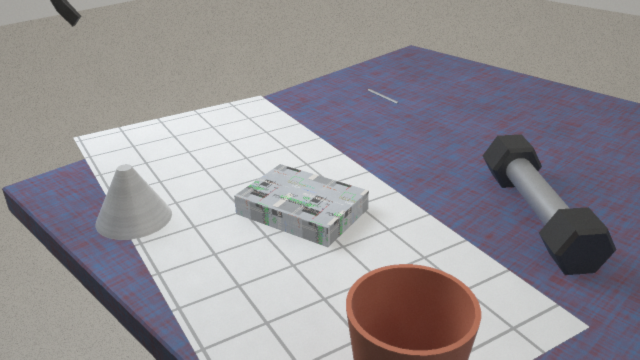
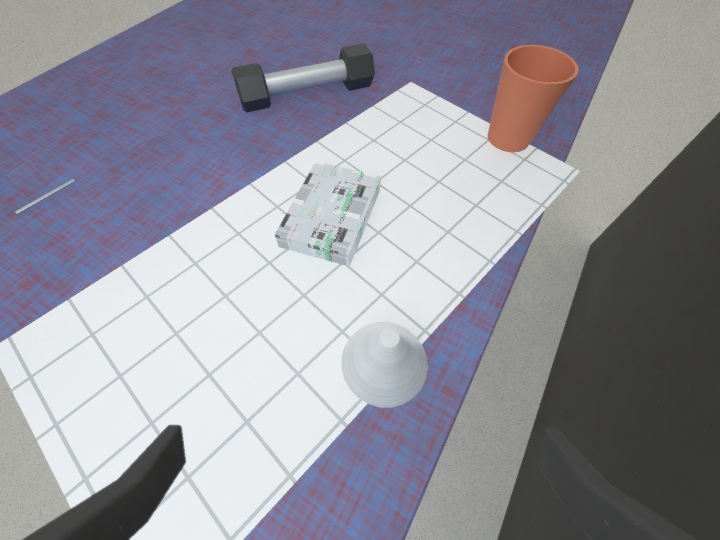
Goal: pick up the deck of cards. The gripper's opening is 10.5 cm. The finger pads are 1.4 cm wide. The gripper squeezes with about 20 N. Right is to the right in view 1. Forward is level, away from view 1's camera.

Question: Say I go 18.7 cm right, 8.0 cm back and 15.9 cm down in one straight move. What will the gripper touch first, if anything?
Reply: The deck of cards
